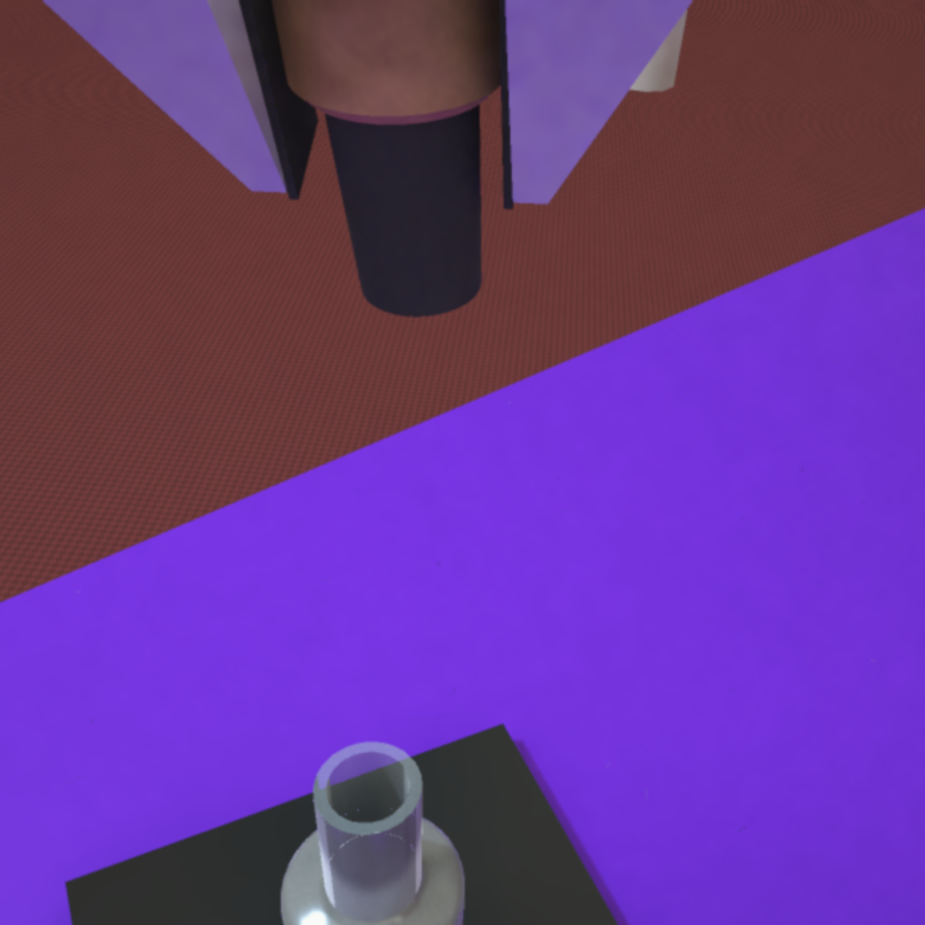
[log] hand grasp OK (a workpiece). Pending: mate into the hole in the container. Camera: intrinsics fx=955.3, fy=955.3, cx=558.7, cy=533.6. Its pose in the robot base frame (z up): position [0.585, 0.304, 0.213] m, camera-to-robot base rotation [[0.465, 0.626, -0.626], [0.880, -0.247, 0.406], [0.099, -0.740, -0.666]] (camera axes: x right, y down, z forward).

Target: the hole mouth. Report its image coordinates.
(368, 786)

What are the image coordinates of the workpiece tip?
(421, 282)

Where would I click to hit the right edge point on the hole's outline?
(409, 783)

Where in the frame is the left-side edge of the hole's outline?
(326, 789)

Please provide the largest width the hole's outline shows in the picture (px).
84 px

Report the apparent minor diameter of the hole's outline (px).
70 px

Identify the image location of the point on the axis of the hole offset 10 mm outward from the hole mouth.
(365, 747)

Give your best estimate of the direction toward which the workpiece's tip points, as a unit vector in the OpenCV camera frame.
[-0.01, 0.68, 0.73]

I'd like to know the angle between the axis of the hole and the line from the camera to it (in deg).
33°

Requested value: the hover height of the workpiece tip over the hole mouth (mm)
87.0 mm

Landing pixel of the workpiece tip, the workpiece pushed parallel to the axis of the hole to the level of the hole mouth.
(419, 821)

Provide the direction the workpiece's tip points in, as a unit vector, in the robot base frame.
[-0.03, 0.12, -0.99]

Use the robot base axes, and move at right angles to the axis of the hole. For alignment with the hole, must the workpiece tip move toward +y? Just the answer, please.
No

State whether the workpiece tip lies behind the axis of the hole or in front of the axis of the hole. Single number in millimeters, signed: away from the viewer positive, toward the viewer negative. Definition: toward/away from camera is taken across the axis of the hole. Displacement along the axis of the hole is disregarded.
-6.6

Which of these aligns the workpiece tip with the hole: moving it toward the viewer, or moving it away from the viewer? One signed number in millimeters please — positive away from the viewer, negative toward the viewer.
6.6

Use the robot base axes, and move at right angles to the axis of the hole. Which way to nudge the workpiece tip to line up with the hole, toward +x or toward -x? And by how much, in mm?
-x, 8.7 mm

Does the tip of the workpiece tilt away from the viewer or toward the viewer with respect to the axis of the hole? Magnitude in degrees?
Away, 4°

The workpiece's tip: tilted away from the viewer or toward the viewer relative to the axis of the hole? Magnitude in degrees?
Away, 4°

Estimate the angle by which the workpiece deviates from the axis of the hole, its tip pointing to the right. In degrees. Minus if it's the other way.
6

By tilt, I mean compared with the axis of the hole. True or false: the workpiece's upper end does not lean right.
true
